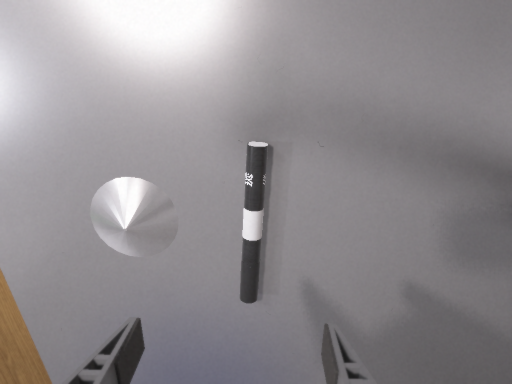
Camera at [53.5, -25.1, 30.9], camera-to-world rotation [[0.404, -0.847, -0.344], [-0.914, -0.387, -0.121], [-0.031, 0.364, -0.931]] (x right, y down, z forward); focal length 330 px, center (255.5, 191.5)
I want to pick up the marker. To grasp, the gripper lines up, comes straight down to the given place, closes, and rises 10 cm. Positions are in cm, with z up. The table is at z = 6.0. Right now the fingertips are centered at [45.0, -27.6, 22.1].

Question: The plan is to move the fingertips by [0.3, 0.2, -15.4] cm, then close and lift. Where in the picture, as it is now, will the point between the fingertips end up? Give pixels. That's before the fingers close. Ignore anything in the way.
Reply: [250, 179]

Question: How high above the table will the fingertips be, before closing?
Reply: 0.7 cm

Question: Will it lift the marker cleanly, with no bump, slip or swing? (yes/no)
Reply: yes

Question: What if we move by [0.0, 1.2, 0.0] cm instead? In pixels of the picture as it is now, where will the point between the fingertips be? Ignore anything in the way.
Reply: [200, 324]
